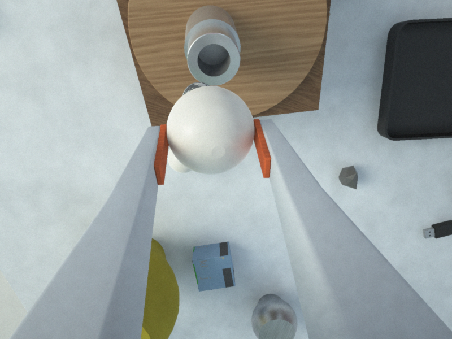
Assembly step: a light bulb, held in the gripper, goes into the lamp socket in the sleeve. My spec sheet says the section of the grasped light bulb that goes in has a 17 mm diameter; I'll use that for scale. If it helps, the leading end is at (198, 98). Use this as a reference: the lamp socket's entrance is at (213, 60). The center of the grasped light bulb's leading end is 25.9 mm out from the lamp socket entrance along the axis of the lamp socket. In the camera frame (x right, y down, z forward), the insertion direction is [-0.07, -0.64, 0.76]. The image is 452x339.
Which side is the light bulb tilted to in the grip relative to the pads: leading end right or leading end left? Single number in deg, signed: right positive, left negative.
-7.4
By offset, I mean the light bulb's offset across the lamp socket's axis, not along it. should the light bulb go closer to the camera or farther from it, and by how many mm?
closer to the camera, 8.4 mm
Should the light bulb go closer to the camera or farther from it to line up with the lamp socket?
Closer
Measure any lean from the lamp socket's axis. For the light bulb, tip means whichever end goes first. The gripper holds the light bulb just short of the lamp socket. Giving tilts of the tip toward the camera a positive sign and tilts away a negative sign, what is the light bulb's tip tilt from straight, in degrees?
-6.4°
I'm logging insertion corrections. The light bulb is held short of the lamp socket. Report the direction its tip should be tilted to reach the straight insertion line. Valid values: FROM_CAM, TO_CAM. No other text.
TO_CAM
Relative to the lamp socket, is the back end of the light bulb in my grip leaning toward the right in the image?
Yes
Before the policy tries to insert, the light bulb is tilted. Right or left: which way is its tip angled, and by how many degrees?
Left, 7.4 degrees
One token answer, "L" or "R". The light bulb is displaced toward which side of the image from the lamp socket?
L
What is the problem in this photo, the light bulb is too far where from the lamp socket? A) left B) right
A
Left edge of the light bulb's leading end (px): (183, 99)
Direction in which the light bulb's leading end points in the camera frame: [-0.19, -0.54, 0.82]
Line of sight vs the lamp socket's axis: 20.7°
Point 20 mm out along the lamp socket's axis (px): (215, 76)
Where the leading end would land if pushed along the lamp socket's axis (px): (198, 76)
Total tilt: 9.8°
